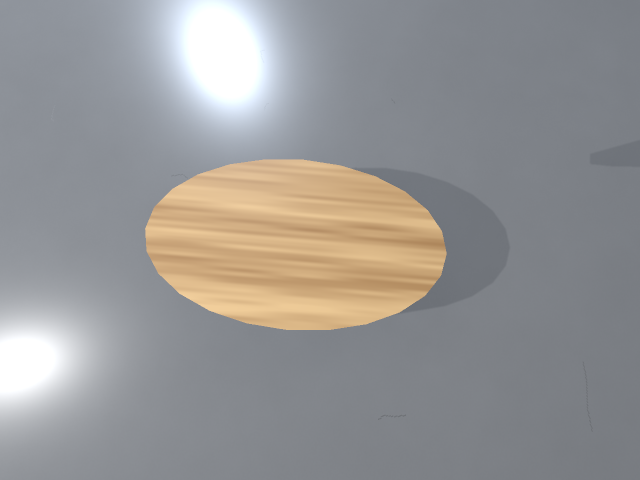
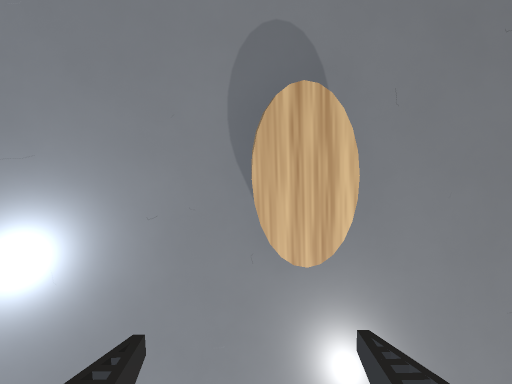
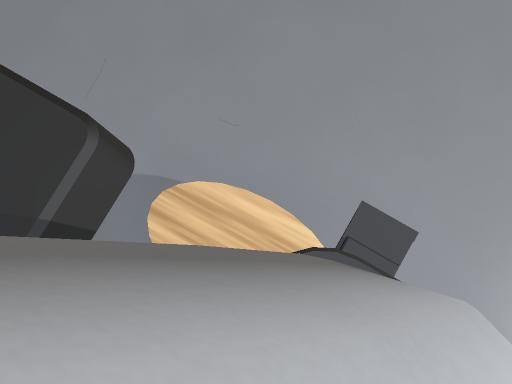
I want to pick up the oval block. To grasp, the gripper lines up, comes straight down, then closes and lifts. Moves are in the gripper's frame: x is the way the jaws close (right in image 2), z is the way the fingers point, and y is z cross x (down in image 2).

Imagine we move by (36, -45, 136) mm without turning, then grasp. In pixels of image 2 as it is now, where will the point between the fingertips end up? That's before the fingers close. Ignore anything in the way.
(301, 171)

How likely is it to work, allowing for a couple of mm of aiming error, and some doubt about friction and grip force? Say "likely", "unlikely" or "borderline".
likely

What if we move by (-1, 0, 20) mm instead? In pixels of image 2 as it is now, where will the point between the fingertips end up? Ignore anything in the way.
(248, 315)

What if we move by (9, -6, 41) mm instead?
(270, 281)

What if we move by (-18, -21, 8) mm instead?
(202, 278)
